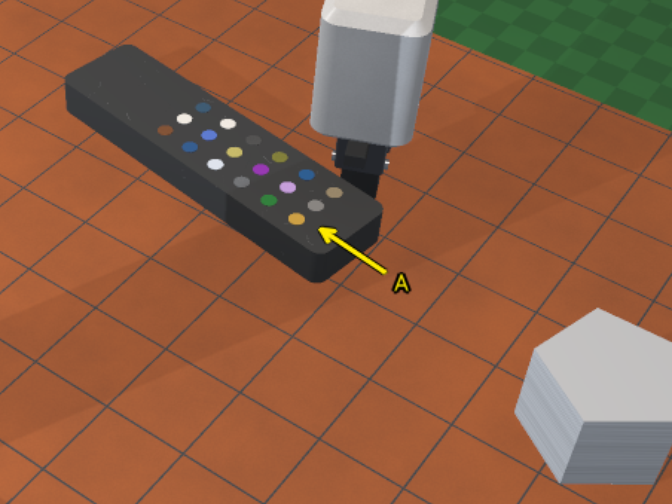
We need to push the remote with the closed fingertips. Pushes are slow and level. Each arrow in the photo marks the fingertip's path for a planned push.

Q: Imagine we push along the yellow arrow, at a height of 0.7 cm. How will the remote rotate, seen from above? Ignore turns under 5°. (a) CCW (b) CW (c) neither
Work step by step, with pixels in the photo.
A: The push goes from (384, 271) to (321, 229).
In the photo, it goes mostly left.
The center of mass is at (215, 154).
The push's line passes through the center of mass.
Pushing left, through the center of mass, slides it with almost no turn.
Answer: c
